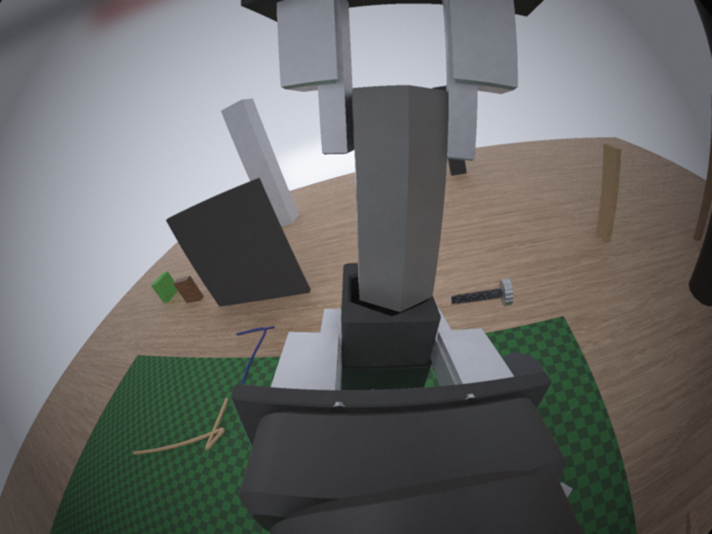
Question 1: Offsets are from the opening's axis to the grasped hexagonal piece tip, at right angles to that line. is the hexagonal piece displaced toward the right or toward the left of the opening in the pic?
toward the right
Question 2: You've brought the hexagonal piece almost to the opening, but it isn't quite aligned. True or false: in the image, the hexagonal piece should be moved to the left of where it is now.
True
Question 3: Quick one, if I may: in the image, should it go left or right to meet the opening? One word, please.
left
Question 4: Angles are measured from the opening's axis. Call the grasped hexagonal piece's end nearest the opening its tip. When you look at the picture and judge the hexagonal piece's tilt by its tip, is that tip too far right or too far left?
The tip is too far right.
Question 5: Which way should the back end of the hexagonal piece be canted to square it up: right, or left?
It should be canted right.
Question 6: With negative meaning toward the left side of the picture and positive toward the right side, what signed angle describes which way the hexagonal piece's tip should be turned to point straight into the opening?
-2°
